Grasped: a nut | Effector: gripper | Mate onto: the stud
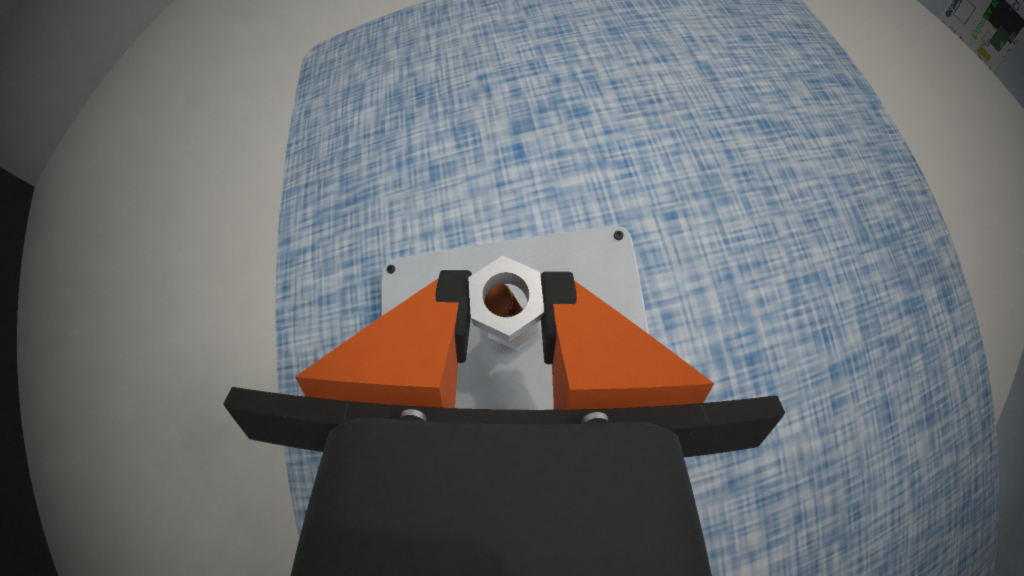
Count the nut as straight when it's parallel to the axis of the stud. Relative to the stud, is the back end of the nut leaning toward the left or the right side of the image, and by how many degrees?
Toward the right side, 11 degrees

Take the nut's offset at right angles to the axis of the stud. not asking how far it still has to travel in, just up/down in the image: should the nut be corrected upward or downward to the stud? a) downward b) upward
b

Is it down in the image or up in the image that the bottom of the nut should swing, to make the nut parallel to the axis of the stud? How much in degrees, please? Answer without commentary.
Up, 1°

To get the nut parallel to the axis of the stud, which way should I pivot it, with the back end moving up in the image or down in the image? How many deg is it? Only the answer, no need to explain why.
Down, 1°
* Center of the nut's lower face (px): (505, 304)
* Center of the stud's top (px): (493, 299)
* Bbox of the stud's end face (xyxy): [475, 281, 512, 317]
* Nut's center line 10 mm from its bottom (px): (505, 294)
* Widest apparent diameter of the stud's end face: 38 px
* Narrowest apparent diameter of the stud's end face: 35 px
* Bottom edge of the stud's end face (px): (493, 317)
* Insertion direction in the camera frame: [0.18, 0.28, 0.94]
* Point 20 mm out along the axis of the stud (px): (477, 280)
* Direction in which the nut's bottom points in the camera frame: [-0.01, 0.30, 0.95]
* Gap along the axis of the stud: 5.3 mm
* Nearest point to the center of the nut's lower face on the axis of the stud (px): (489, 294)
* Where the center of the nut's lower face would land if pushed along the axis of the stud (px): (509, 308)
